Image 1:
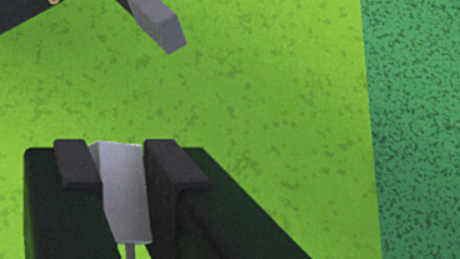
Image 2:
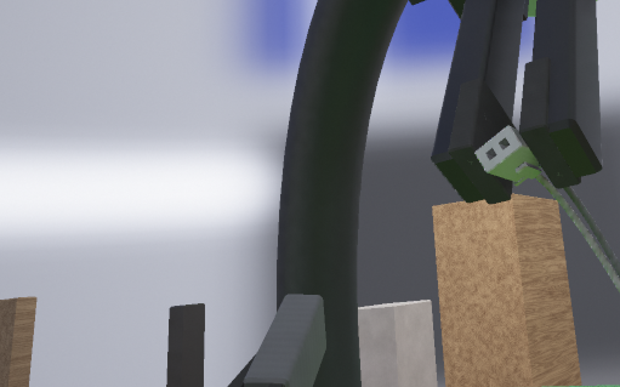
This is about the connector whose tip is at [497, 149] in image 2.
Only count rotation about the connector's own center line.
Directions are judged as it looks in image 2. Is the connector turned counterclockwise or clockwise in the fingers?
counterclockwise
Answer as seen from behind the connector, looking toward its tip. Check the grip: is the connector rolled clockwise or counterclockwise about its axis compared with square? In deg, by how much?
clockwise, 23.6°
